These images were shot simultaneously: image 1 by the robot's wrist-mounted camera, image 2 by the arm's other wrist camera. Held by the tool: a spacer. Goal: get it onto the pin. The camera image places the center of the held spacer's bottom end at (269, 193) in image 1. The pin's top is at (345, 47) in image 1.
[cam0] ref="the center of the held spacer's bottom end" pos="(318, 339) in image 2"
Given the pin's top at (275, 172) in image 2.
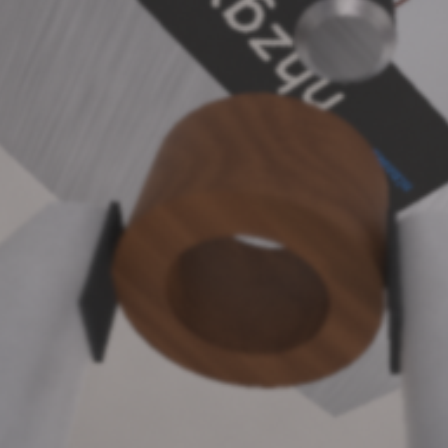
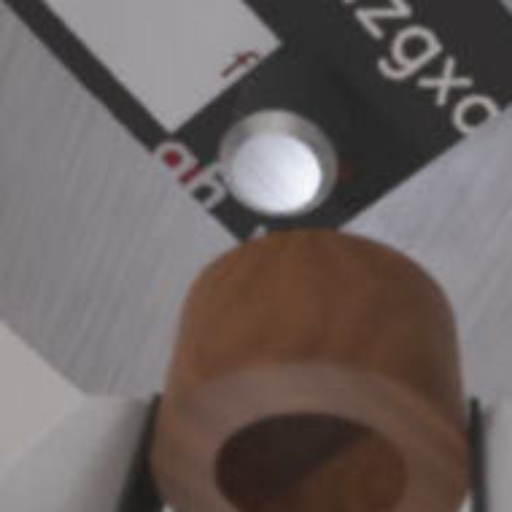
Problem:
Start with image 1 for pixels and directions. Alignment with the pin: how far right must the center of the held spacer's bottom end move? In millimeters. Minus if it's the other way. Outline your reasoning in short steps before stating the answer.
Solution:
Leading end at (269, 193), pin at (345, 47)
Gap along the axis ≈ 32.4 mm
Pushed straight on, it lands at (287, 45)
Its miss has a component of 58.5 px left
Scale that way ≈ 7.13 px/mm
Offset = 58.5 / 7.13 = 8.2 mm
So: 8.2
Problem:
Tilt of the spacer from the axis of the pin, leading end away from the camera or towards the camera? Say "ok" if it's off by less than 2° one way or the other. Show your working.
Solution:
If it were straight, the spacer would be seen about 40° from end-on
It's seen about 37° from end-on
Its back end leans 40 - 37 = 3° towards the camera, so its leading end points away from the camera
So: away
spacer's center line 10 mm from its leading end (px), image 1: (257, 249)
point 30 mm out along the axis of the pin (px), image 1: (343, 183)
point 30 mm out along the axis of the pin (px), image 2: (236, 320)
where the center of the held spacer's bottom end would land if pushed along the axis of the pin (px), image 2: (342, 175)
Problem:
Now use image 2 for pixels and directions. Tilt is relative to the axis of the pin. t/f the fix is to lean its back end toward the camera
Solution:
true
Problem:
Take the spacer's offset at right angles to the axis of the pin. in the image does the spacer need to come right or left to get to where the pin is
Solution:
left
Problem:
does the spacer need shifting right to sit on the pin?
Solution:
no
